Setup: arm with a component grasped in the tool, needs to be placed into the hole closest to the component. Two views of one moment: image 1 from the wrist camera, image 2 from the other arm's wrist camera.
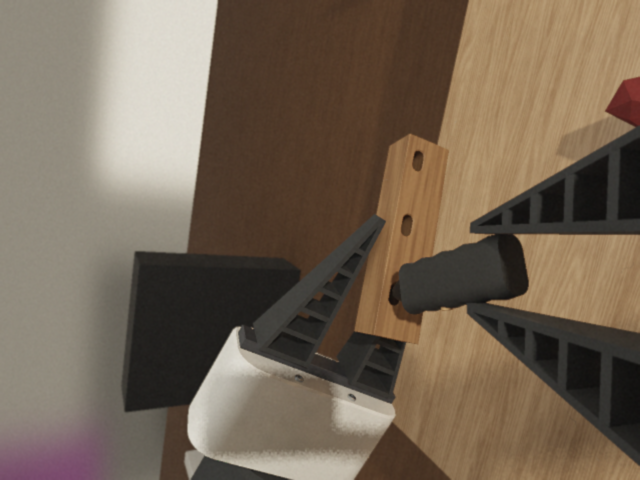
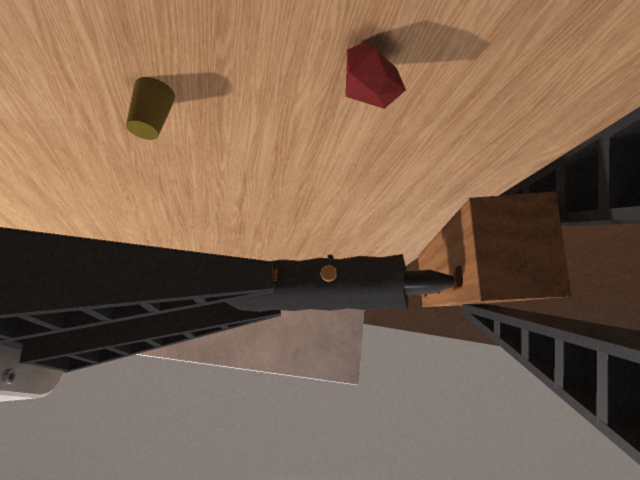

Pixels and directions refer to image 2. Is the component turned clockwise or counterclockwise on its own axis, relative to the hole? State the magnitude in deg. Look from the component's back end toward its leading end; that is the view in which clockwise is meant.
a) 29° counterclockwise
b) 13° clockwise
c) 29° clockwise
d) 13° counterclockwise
d
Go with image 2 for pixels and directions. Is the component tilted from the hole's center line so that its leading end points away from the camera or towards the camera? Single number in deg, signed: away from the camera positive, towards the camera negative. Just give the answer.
-9
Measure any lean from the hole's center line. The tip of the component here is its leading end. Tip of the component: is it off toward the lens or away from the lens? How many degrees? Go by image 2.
Toward the lens, 9°
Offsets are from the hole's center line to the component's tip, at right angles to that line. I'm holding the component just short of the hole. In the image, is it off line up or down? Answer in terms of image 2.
down
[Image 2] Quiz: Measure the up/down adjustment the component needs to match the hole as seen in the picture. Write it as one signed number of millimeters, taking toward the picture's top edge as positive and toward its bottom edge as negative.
+1.5 mm
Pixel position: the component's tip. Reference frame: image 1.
(394, 292)
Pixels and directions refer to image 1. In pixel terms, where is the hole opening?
(395, 294)
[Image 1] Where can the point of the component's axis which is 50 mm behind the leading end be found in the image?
(470, 274)
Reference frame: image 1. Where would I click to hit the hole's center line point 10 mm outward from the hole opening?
(406, 294)
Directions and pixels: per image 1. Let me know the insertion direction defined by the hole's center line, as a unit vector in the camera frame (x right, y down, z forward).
[-0.37, 0.11, 0.92]
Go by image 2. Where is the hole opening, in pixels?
(457, 276)
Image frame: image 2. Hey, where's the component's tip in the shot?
(453, 281)
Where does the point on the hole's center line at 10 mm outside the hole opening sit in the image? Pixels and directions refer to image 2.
(422, 278)
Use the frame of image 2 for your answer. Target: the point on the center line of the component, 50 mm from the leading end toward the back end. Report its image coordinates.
(290, 286)
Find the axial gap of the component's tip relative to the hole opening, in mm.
1.3 mm
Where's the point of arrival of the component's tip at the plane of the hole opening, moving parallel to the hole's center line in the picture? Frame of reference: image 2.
(458, 281)
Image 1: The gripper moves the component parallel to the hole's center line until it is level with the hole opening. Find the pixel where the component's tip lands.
(393, 292)
